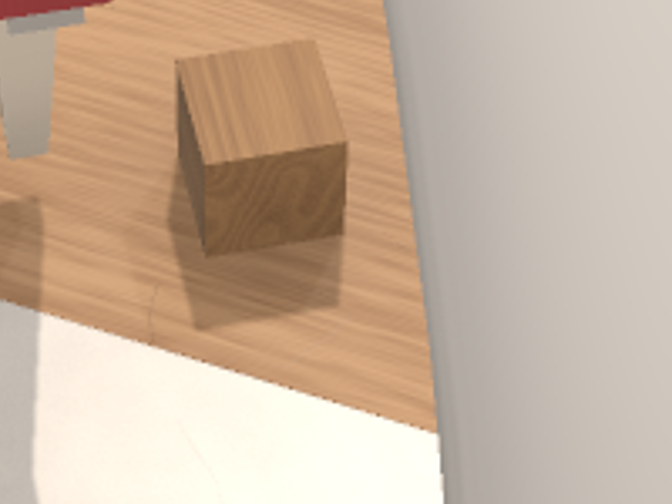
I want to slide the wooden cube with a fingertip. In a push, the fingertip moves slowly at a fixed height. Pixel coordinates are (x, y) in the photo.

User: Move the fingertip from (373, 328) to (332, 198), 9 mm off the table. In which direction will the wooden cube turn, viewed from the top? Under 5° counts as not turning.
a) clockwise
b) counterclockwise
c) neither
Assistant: b
